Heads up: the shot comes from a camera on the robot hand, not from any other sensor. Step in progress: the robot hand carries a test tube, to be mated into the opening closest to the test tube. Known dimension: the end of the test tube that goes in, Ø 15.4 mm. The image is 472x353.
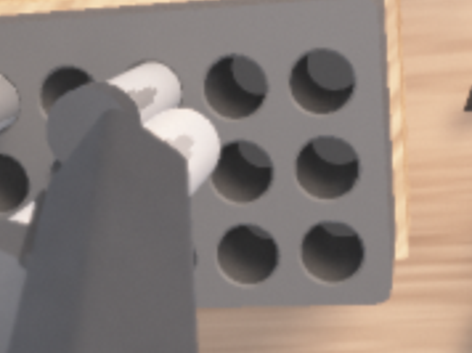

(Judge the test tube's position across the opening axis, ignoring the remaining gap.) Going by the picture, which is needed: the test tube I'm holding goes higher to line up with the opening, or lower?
higher
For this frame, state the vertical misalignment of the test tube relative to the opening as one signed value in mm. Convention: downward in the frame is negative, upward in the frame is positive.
-1 mm
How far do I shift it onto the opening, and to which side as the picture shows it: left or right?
2 mm to the left
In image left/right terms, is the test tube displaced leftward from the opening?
No
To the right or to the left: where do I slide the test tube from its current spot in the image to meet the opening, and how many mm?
To the left, 2 mm
